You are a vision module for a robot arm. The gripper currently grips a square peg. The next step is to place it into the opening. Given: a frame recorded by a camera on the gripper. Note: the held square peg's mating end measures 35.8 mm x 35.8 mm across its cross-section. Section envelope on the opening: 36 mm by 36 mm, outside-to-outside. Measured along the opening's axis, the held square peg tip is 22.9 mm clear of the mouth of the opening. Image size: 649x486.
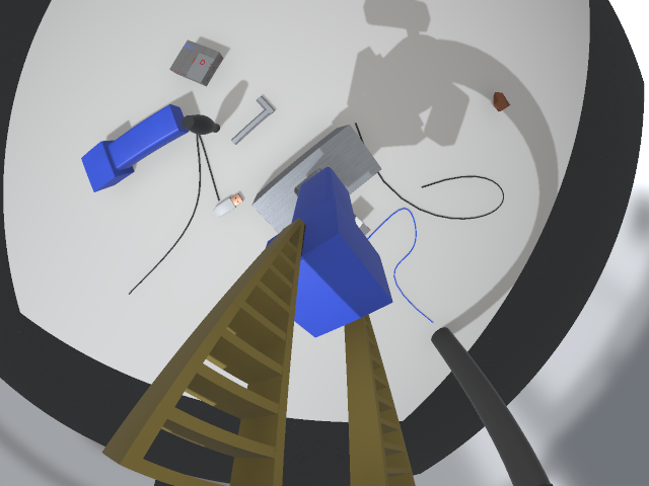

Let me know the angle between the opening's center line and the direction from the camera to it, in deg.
13 deg
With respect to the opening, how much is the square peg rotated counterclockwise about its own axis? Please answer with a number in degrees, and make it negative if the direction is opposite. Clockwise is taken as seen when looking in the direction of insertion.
-2
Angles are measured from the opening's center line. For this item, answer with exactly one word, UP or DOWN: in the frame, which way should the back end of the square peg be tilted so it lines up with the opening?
UP
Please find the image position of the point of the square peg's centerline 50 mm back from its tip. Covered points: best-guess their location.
[324, 213]
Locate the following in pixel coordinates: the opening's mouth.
[317, 191]
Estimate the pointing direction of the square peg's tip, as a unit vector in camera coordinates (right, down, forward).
[0.00, -0.54, 0.84]
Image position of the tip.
[324, 190]
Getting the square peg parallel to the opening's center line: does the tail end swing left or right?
right
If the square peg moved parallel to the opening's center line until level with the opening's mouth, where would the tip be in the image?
[321, 186]
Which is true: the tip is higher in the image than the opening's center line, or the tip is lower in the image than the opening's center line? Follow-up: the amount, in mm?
higher, 5 mm
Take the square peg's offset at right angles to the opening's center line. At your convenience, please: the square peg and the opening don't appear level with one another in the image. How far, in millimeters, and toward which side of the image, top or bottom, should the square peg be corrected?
Toward the bottom, 5 mm
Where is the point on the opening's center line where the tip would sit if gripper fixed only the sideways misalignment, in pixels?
[320, 196]
